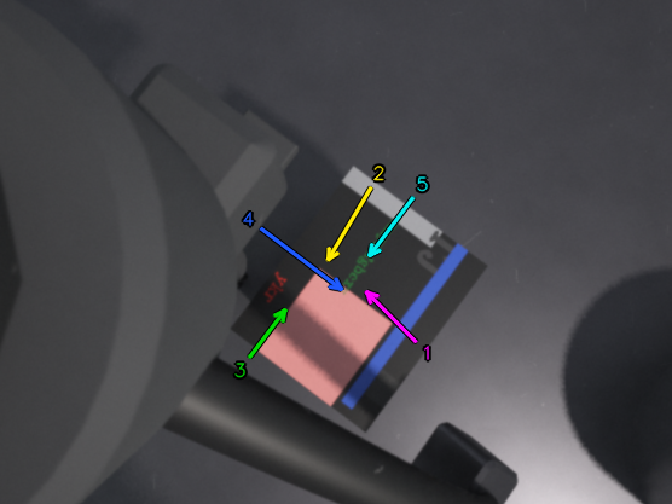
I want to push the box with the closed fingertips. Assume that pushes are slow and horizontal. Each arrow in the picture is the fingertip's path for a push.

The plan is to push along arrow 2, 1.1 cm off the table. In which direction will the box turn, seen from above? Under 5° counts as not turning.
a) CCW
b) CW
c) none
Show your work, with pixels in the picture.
The push goes from [370, 188] to [328, 259].
In the picture, it goes mostly down.
The center of mass is at [350, 294]. Projected to the push's height, it's at [345, 292].
The push's line passes left of the center of mass.
Pushing down, left of the center of mass, turns it counterclockwise.
Answer: a
